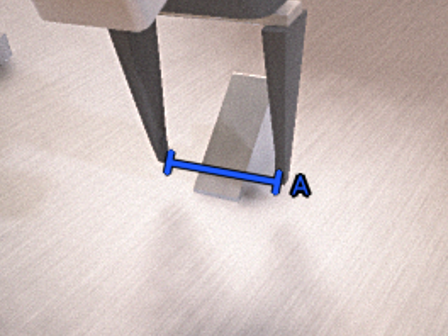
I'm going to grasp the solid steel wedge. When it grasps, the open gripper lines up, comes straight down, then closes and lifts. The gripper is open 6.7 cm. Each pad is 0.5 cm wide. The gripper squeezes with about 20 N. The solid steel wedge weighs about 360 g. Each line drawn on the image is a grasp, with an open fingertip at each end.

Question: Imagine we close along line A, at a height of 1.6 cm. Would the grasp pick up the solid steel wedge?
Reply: No.
